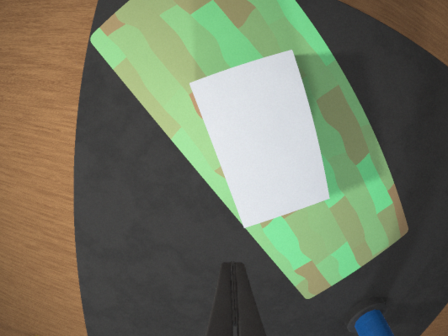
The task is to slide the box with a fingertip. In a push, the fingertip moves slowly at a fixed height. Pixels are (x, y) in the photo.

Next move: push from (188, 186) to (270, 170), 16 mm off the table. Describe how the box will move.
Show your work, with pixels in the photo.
In the photo, it goes mostly right.
The center of mass is at (260, 135). Projected to the push's height, it's at (257, 131).
The push's line passes below the center of mass.
Pushing right, below the center of mass, turns it counterclockwise.
Answer: It slides, and turns counterclockwise by about 30° (seen from above).
